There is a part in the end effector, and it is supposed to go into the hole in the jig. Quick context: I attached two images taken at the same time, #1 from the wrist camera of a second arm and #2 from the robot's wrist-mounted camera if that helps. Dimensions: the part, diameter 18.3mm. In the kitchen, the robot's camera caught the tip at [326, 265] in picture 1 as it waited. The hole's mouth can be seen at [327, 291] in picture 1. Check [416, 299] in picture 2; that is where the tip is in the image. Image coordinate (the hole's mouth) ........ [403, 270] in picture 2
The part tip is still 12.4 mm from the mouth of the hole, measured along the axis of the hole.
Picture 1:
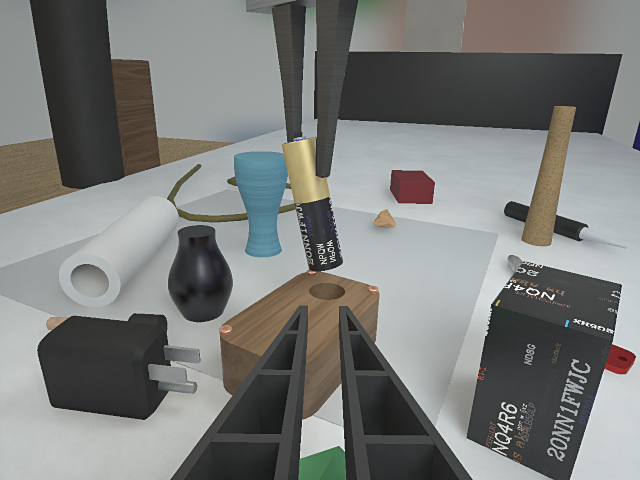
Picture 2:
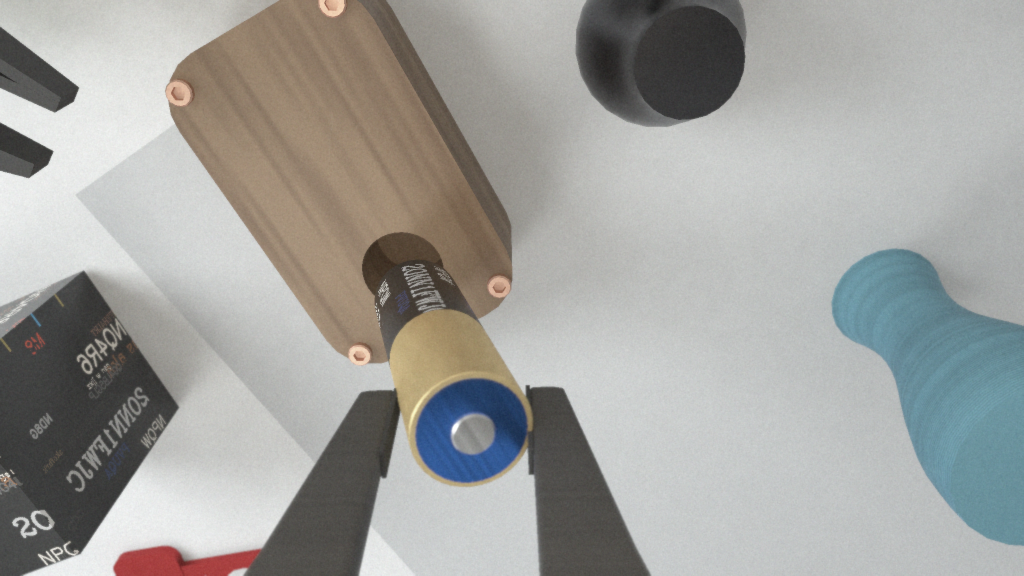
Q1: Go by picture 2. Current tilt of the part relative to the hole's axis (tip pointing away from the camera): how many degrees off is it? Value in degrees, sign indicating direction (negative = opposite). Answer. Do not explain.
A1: 10.6
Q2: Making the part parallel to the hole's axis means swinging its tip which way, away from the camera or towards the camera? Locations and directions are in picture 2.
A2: towards
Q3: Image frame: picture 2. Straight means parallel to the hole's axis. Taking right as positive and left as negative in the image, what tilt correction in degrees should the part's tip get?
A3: 10.3°
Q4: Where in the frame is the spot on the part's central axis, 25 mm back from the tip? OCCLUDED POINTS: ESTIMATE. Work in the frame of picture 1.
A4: [316, 219]
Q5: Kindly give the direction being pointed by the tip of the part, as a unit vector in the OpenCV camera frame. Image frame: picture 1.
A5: [0.20, 0.95, 0.23]
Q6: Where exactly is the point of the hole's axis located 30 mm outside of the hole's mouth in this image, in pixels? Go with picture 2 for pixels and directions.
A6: [385, 329]
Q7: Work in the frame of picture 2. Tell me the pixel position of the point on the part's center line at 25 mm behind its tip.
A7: [433, 338]
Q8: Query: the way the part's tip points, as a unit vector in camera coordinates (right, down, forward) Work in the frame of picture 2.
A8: [-0.23, -0.28, 0.93]
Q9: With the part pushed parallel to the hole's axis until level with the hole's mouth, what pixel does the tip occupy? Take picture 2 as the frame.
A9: [422, 277]
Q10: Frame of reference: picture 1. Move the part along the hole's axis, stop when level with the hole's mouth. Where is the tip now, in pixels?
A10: [325, 286]
